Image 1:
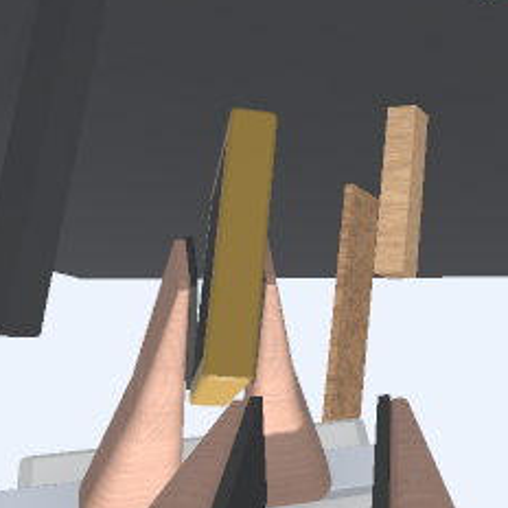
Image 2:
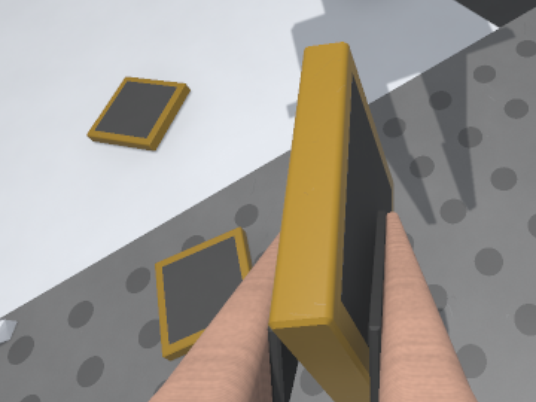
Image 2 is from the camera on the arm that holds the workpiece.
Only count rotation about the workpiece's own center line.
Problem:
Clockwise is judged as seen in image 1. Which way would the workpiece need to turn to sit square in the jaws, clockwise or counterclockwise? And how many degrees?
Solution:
Counterclockwise, 9°
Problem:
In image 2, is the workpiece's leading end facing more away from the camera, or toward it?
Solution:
Away
